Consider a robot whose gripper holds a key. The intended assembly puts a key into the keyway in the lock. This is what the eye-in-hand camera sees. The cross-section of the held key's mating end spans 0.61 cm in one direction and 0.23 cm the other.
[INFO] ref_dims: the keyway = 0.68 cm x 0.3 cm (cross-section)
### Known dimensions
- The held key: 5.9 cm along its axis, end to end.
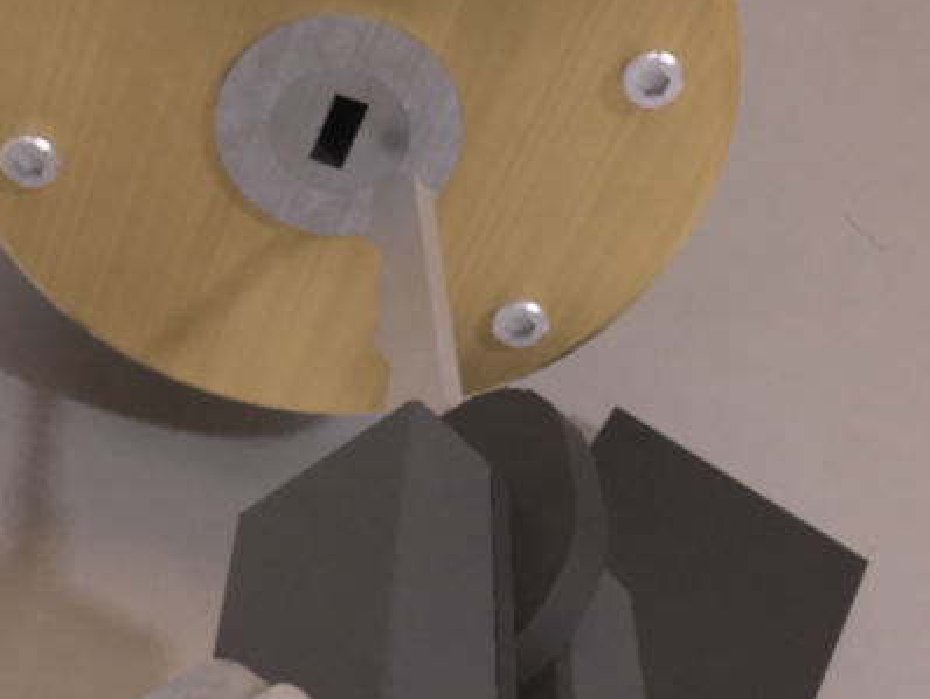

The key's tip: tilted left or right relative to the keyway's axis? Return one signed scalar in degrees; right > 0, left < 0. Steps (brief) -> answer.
Tip at (392, 185)
20 mm back along its center line: (410, 331)
If it were straight, that would be at (388, 330)
The difference has a component of 22.0 px right
At about 12.86 px/mm, that's 22.0 / 12.86 = 1.7 mm
Its back end leans asin(1.7 / 20) = 5° that way, so its tip points left
So: -5
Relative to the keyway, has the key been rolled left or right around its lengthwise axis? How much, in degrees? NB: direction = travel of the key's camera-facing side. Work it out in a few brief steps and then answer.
Across its tip, its midline runs from (384, 191) to (400, 178)
Matched to the keyway, that would run from (388, 194) to (396, 176)
So it's rolled about 28° right
So: right, 28 degrees
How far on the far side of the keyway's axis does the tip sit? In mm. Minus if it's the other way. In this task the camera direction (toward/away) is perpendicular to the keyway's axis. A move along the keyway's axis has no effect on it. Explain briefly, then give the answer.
Tip at (392, 185), keyway at (339, 131)
Gap along the axis ≈ 3.3 mm
Pushed straight in, it lands at (392, 163)
Its miss has a component of 28.6 px away from the camera
Scale that way ≈ 10.28 px/mm
Offset = 28.6 / 10.28 = 2.8 mm
So: 2.8
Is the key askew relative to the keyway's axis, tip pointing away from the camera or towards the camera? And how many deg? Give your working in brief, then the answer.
If it were straight, the key would be seen about 33° from end-on
It's seen about 34° from end-on
Its back end leans 34 - 33 = 1° away from the camera, so its tip points towards the camera
So: towards, 1 degree
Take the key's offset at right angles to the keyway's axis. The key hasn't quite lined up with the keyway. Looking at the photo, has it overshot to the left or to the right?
It has overshot to the right.
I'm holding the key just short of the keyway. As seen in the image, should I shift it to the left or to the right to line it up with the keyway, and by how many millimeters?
To the left, 4.7 mm
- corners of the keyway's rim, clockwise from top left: (336, 92), (370, 104), (341, 170), (308, 158)
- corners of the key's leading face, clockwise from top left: (375, 183), (391, 169), (409, 187), (393, 200)
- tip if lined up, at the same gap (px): (337, 153)
